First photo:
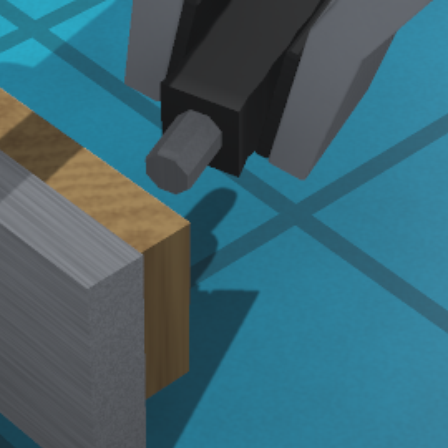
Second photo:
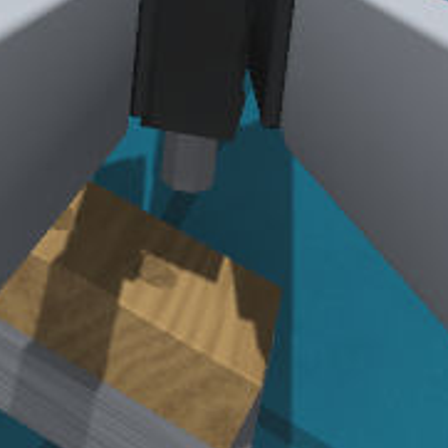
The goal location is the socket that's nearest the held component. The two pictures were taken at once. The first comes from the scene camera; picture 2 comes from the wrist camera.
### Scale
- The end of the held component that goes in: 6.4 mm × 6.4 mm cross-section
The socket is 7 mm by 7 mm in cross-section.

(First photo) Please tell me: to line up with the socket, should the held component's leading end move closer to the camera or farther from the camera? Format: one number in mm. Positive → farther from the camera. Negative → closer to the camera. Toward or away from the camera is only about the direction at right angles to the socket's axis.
-1.3

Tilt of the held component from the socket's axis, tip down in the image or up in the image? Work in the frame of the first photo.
down

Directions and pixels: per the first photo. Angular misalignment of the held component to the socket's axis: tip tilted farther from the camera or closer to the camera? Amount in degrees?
closer, 8 degrees
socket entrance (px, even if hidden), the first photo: (96, 217)
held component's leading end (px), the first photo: (166, 174)
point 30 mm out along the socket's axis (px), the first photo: (268, 116)
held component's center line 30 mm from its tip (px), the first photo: (273, 33)
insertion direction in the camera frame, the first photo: [-0.73, 0.49, -0.48]
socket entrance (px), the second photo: (151, 269)
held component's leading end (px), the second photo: (187, 180)
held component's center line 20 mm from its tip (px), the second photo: (202, 32)
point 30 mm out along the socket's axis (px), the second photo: (250, 68)
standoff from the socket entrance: 12.8 mm
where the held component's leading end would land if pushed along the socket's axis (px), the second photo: (146, 263)
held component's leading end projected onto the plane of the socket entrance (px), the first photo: (91, 218)

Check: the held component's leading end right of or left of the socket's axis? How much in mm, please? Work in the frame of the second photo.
left, 0.9 mm

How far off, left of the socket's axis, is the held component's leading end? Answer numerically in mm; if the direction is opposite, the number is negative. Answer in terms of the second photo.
0.9
